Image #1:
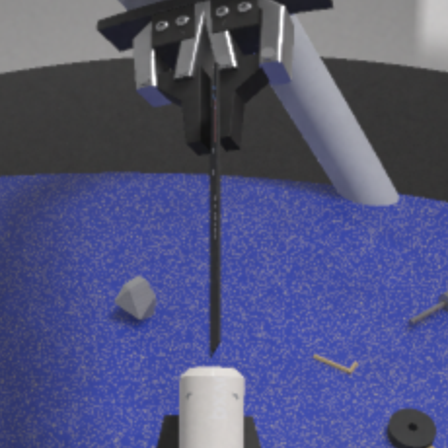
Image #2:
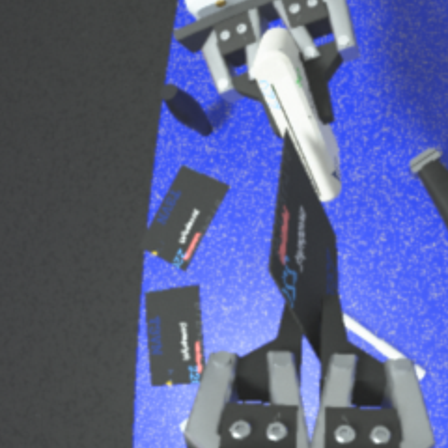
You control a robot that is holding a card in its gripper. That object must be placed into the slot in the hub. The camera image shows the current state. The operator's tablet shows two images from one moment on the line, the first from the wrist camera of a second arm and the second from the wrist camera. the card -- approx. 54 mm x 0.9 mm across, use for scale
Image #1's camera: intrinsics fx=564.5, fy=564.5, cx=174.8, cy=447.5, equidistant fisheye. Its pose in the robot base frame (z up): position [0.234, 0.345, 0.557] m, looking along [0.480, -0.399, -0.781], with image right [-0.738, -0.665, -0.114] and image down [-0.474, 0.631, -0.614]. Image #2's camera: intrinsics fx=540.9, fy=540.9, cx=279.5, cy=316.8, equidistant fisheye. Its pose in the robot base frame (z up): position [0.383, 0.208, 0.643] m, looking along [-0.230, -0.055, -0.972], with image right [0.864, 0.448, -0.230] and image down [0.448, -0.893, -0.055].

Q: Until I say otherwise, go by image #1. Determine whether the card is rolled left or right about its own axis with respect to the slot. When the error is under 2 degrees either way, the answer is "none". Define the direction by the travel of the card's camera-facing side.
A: none
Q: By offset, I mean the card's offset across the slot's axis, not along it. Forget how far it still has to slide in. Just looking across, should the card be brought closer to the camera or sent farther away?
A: closer
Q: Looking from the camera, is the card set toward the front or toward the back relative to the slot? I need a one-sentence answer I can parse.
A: It is set toward the back.
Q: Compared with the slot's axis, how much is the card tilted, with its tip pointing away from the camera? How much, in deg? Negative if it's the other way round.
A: 0.6
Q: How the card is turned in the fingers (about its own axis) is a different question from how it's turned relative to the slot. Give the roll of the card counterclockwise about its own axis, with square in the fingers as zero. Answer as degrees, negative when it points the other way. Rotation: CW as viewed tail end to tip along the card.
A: 23.6
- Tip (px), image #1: x=214, y=351
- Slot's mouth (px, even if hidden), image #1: x=217, y=376
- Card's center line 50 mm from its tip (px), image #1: x=214, y=199
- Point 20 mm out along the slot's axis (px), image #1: x=218, y=307
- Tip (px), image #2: x=312, y=184
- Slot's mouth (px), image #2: x=297, y=143
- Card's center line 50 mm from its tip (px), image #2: x=311, y=261
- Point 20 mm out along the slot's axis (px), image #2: x=296, y=166
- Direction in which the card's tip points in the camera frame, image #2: [0.06, -0.69, 0.72]
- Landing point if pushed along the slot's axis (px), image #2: x=312, y=174
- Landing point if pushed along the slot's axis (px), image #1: x=213, y=379
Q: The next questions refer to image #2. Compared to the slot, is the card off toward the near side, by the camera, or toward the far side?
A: Toward the far side, 14 mm.
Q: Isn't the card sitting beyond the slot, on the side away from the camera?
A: Yes
